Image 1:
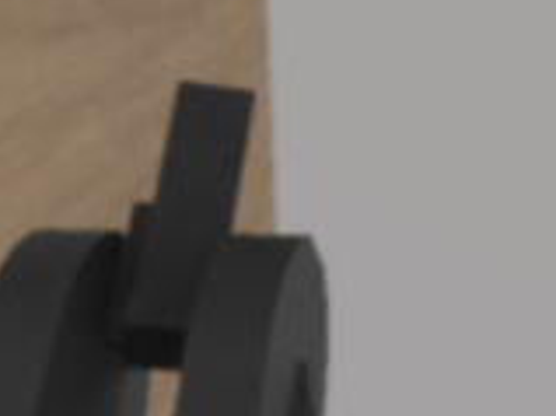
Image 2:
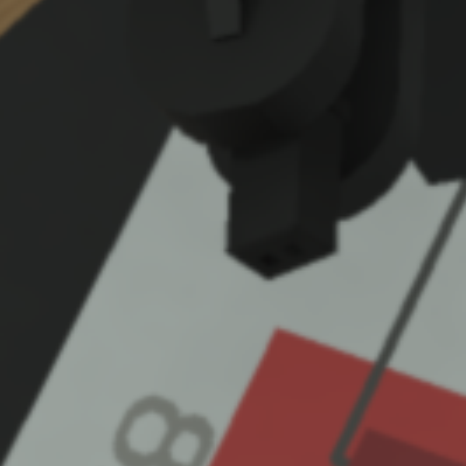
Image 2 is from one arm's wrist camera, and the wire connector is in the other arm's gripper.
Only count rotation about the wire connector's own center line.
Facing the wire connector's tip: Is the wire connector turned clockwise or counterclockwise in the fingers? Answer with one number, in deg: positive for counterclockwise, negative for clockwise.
15

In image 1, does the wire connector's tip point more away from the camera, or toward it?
Away

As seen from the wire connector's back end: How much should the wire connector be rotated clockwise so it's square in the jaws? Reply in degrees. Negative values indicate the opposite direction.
-15

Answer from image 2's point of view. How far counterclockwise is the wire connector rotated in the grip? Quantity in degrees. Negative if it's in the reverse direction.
15
